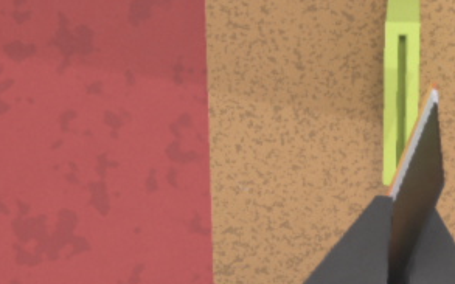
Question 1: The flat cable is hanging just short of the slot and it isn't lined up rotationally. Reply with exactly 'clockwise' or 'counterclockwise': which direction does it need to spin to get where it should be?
counterclockwise
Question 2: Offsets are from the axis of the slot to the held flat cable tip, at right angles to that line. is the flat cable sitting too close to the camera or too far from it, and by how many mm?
too far from the camera, 5.5 mm
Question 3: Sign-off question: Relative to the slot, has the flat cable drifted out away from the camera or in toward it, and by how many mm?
Out away from the camera, 5.5 mm
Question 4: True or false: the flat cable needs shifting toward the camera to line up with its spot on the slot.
True
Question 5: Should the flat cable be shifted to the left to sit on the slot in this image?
Yes
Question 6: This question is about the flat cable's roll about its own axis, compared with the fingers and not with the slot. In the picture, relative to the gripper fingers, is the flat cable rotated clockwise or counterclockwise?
It's rotated clockwise.
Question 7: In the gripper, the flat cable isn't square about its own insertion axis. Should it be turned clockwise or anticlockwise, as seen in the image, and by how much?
anticlockwise, 13°
